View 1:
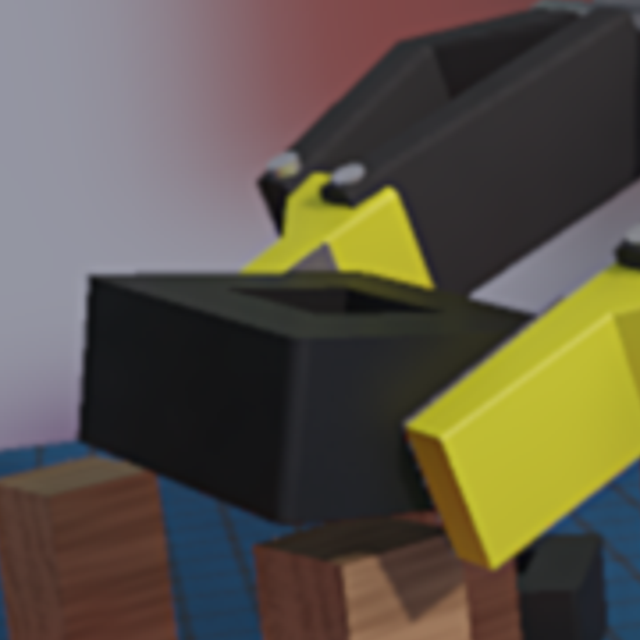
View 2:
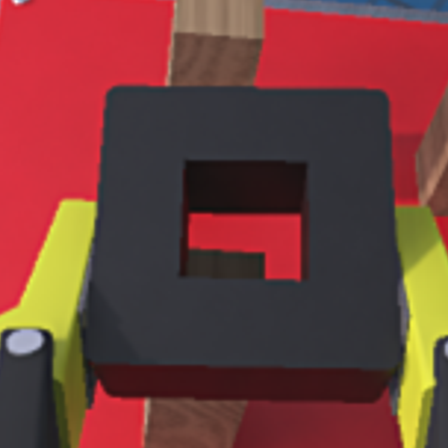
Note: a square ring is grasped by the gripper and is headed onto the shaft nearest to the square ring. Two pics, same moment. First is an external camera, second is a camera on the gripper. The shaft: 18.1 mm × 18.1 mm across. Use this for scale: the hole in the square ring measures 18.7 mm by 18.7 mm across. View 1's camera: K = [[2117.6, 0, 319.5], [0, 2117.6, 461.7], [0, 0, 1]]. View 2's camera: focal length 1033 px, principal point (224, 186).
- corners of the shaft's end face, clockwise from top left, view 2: (163, 245), (265, 252), (266, 348), (157, 341)
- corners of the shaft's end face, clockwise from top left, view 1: (252, 544), (366, 511), (459, 529), (342, 565)
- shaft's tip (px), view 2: (213, 295)
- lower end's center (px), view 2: (244, 267)
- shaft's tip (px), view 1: (355, 537)
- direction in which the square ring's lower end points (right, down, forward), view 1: [-0.09, 0.97, 0.22]
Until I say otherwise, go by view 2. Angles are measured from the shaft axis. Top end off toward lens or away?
toward
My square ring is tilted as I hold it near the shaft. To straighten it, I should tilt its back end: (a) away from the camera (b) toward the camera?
a
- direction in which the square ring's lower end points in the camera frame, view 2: [0.01, 0.42, 0.91]
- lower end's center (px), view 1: (318, 468)
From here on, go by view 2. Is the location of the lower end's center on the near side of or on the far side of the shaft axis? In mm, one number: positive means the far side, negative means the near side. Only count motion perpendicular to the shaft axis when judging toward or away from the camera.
2
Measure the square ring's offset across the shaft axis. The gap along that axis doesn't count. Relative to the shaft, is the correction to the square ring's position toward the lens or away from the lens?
Toward the lens
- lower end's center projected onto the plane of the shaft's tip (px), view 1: (326, 534)
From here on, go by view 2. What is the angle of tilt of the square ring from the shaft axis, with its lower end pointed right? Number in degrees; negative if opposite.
5
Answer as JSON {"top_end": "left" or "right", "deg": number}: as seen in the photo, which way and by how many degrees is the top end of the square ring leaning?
{"top_end": "left", "deg": 5}
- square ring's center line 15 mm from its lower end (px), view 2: (244, 232)
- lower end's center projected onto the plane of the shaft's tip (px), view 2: (238, 290)
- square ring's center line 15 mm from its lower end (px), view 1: (329, 347)
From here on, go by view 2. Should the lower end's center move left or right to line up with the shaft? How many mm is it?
left, 4 mm
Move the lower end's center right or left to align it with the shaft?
left
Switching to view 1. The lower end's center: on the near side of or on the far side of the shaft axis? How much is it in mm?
far side, 3 mm
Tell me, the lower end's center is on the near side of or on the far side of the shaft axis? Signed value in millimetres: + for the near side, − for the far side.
-3
